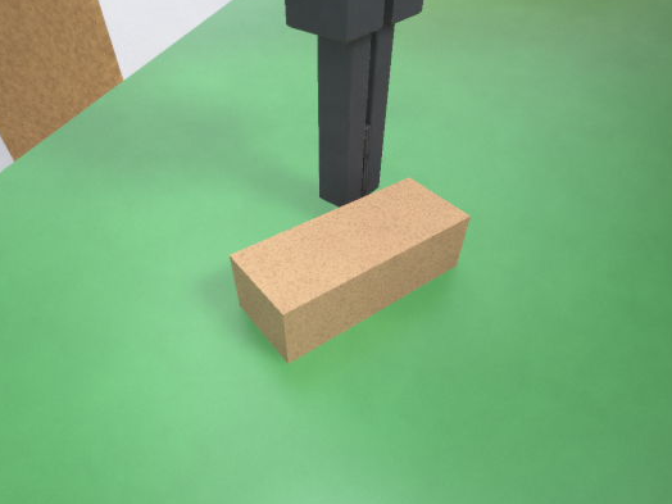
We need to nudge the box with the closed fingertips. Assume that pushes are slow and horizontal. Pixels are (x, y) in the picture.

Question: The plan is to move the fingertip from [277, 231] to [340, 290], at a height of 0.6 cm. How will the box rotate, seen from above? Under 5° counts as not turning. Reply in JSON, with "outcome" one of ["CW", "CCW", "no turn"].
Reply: {"outcome": "CCW"}
